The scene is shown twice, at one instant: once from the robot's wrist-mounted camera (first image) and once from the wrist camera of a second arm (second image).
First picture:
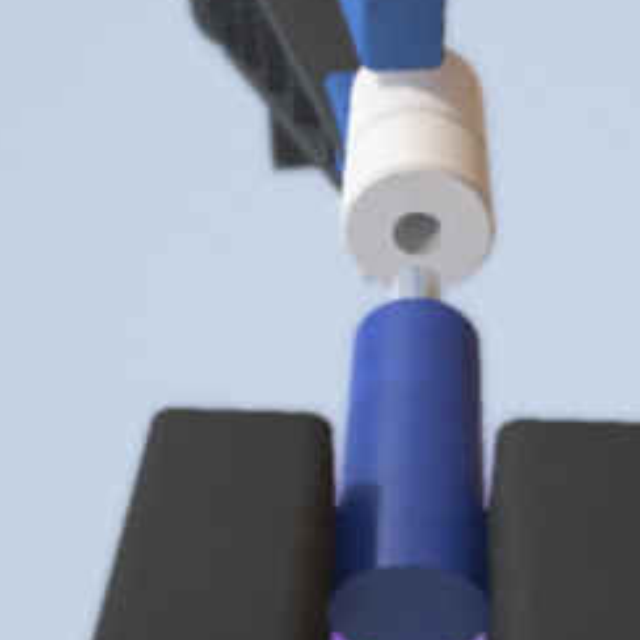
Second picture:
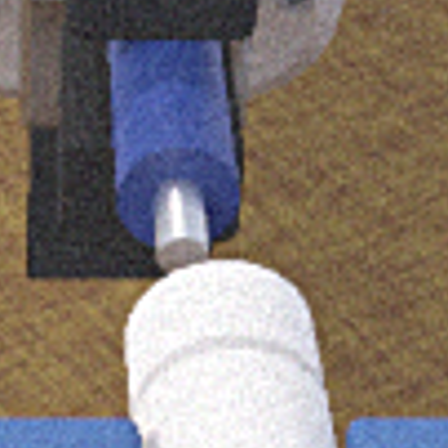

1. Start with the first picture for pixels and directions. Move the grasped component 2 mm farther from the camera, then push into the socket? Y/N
Yes. It's already straight, so go ahead.
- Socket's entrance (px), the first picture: (418, 234)
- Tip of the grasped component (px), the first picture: (419, 284)
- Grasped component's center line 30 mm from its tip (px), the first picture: (409, 606)
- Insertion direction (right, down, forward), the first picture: [-0.04, -0.70, 0.71]
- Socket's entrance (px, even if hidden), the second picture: (218, 335)
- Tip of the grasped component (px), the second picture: (183, 257)
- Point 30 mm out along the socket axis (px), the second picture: (187, 108)
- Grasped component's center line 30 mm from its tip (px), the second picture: (164, 44)
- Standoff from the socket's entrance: 9 mm
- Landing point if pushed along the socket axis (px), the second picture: (192, 335)
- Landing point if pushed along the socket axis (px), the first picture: (419, 215)
